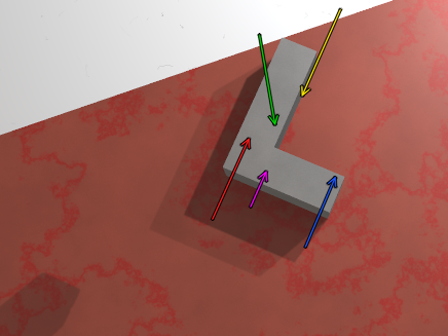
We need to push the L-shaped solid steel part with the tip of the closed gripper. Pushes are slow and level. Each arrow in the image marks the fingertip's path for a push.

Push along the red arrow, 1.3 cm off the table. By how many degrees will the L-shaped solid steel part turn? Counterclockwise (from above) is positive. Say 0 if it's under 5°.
-19
